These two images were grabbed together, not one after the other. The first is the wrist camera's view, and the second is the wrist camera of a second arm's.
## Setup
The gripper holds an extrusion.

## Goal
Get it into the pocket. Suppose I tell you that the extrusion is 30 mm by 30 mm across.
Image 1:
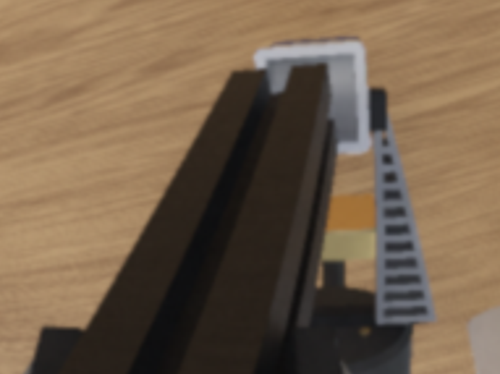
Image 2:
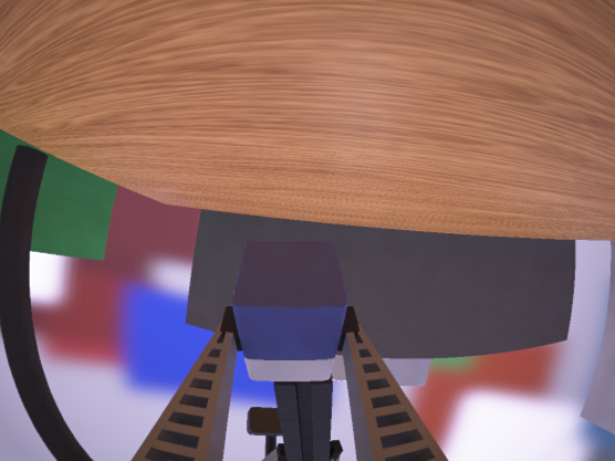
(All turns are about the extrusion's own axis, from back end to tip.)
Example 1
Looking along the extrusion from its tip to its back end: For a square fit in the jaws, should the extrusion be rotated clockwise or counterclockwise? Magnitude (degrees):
12° counterclockwise
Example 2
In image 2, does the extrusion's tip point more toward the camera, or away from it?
toward
